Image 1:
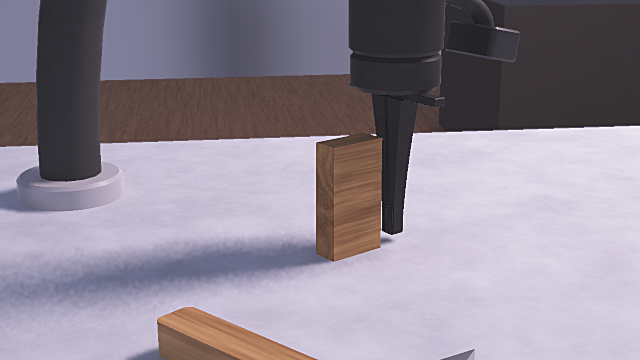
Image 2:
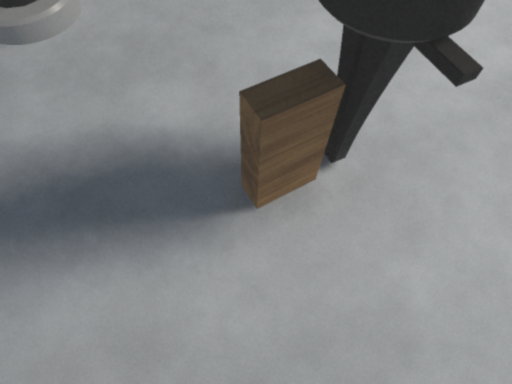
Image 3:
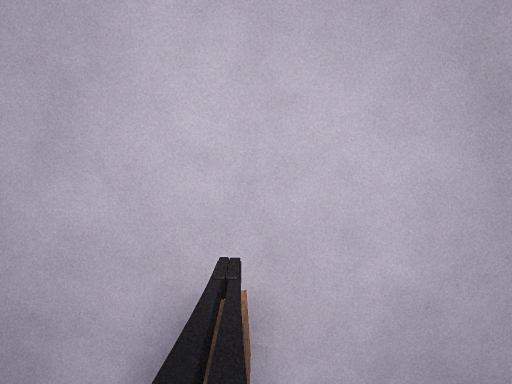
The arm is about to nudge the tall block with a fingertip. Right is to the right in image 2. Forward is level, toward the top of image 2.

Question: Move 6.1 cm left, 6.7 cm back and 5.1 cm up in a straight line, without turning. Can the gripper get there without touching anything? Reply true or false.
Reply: false
